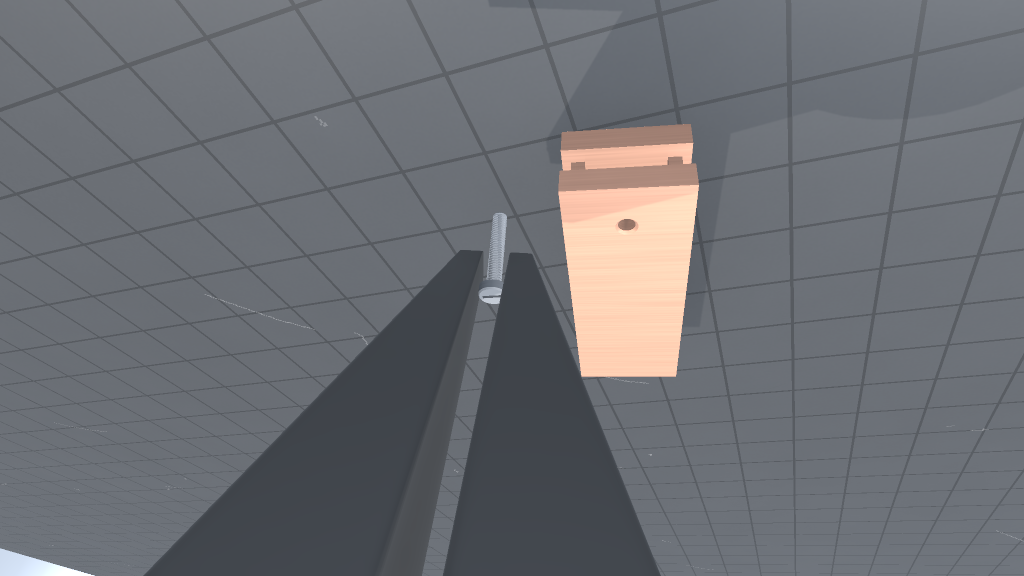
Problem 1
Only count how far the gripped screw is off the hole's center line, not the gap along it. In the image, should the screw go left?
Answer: No
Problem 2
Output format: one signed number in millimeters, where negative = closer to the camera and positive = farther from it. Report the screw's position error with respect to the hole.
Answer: -5.4
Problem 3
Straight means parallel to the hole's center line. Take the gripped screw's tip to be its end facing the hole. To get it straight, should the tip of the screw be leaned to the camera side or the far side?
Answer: Lean it 3° to the far side.
